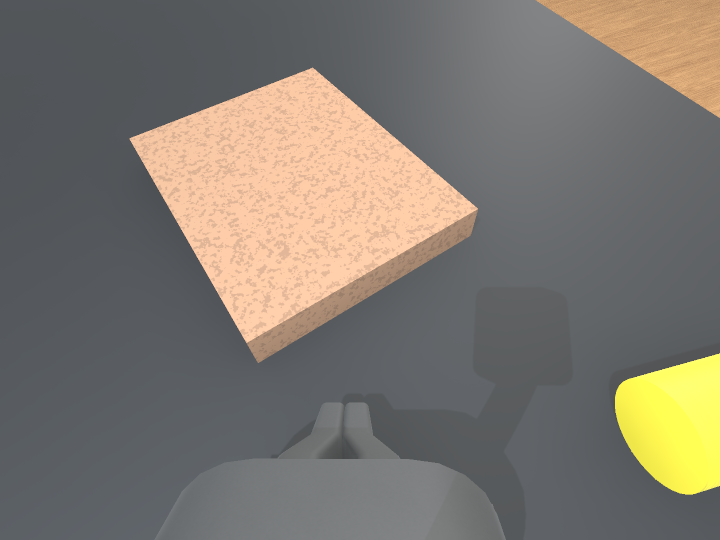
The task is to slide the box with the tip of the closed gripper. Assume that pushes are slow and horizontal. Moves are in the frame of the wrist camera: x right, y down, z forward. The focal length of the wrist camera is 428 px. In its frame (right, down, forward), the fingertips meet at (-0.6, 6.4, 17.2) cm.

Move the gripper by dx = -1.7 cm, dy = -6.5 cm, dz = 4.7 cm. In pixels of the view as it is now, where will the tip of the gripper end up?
(316, 267)

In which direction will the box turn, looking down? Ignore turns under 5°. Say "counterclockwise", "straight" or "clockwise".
straight
